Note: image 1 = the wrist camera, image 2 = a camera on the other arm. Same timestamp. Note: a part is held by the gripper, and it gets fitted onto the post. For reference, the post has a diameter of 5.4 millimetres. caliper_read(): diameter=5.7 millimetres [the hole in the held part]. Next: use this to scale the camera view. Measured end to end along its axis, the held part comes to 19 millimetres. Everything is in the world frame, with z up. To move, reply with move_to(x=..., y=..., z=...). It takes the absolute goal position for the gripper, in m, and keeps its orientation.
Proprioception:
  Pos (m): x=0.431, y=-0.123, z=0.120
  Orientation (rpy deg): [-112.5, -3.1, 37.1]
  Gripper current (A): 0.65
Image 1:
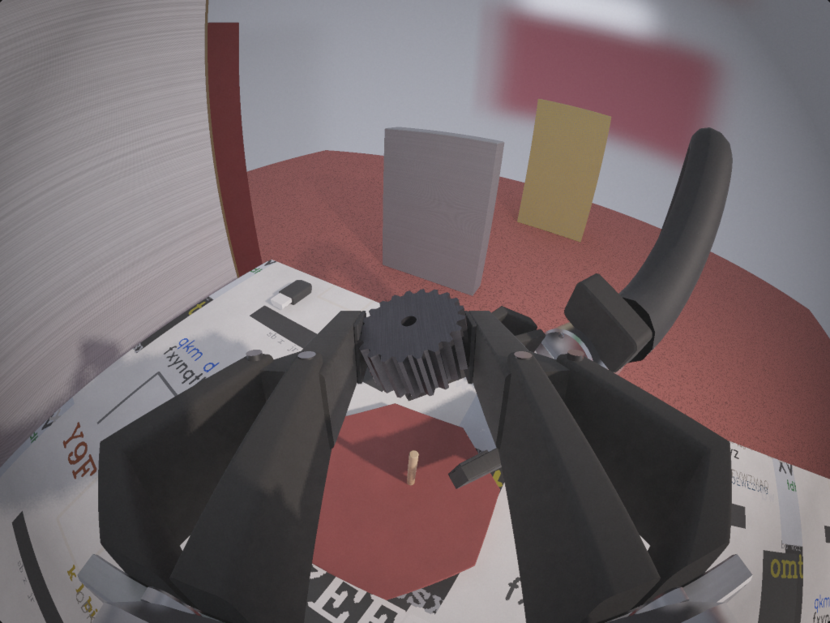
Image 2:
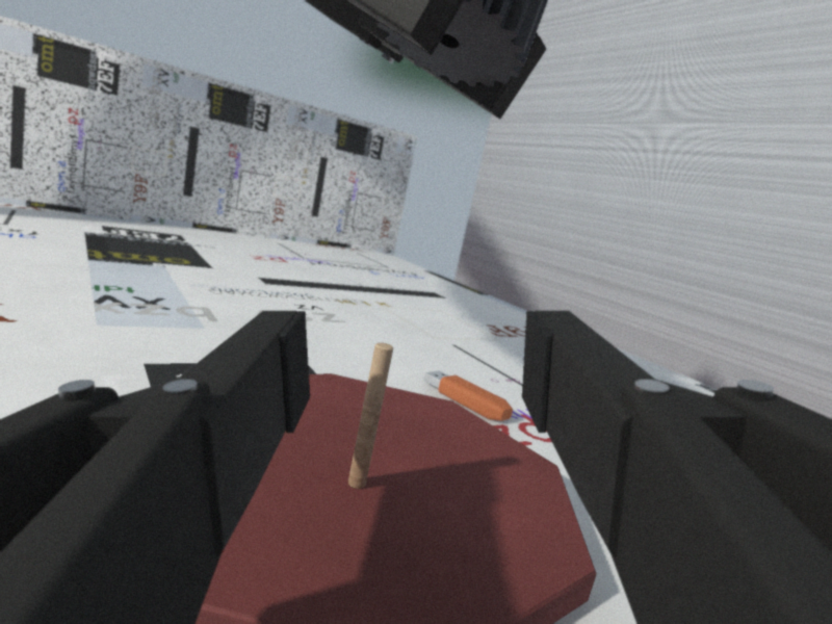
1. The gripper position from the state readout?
x=0.431, y=-0.123, z=0.120
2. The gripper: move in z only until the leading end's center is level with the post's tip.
move_to(x=0.431, y=-0.123, z=0.038)
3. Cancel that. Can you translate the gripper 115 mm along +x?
move_to(x=0.546, y=-0.123, z=0.120)
